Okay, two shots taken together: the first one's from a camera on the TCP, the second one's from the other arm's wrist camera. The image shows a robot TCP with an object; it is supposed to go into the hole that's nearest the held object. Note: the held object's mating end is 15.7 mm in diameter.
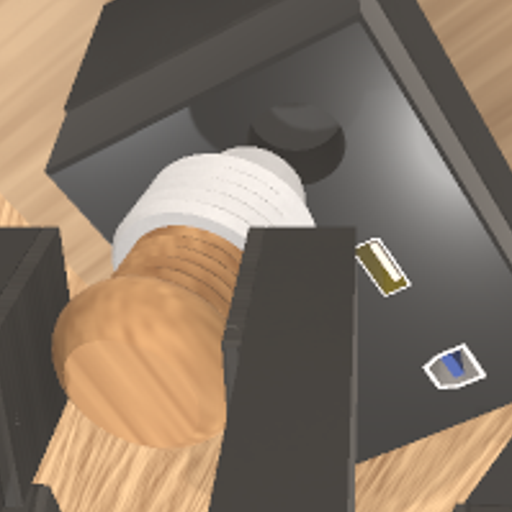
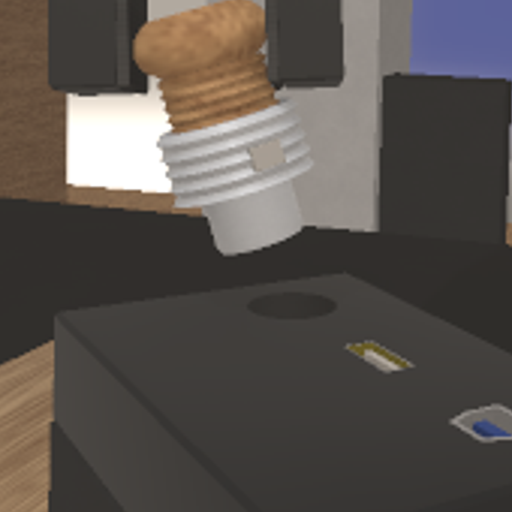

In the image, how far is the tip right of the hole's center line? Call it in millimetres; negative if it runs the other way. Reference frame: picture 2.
-6

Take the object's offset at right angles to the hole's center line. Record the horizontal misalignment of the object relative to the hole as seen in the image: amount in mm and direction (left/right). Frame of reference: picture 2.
6 mm left

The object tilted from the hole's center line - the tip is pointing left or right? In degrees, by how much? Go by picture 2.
17 degrees right

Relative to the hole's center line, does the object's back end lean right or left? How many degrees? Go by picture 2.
17 degrees left
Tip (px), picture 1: [256, 188]
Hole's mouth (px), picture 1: [295, 145]
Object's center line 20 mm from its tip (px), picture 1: [205, 272]
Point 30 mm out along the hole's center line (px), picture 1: [294, 268]
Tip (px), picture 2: [261, 238]
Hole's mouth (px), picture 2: [292, 305]
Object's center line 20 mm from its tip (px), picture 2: [229, 131]
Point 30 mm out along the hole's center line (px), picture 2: [296, 139]
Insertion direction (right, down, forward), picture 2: [-0.04, 1.00, 0.08]
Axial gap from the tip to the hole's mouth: 12 mm
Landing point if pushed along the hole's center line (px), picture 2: [260, 304]
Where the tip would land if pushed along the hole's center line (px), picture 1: [259, 144]
